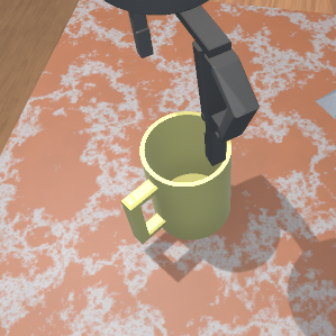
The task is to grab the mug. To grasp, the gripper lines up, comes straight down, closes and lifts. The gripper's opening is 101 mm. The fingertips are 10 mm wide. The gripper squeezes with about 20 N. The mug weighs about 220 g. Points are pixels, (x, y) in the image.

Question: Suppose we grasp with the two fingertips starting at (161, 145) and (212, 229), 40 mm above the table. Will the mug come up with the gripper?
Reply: Yes
